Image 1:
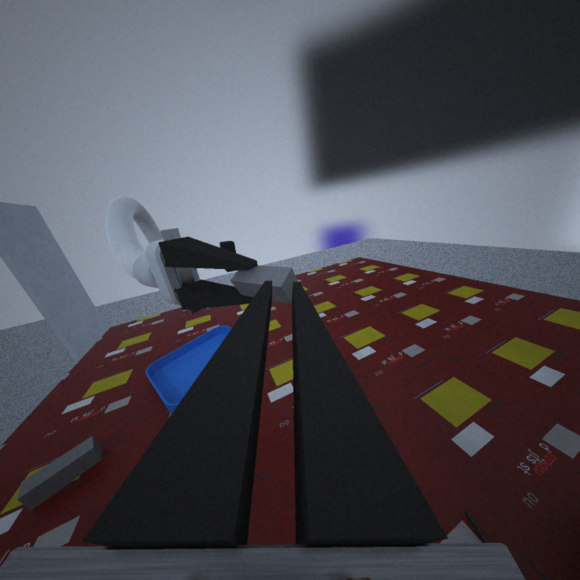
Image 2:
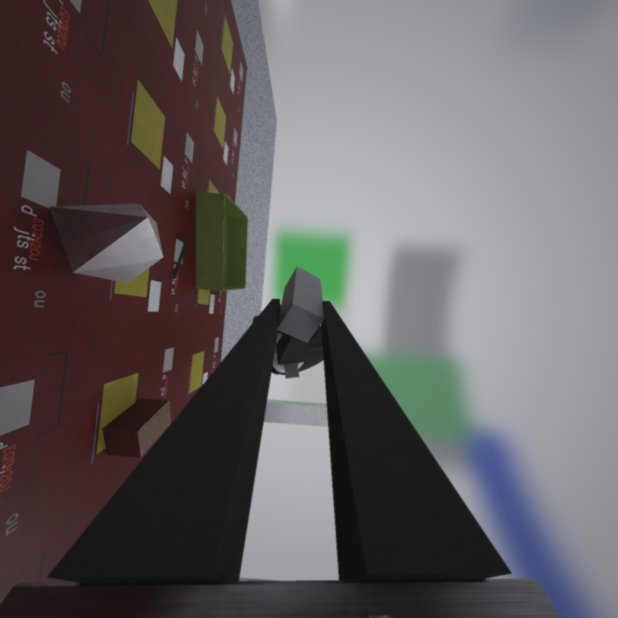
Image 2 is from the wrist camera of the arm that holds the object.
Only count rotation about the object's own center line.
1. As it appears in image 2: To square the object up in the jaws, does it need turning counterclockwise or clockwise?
counterclockwise
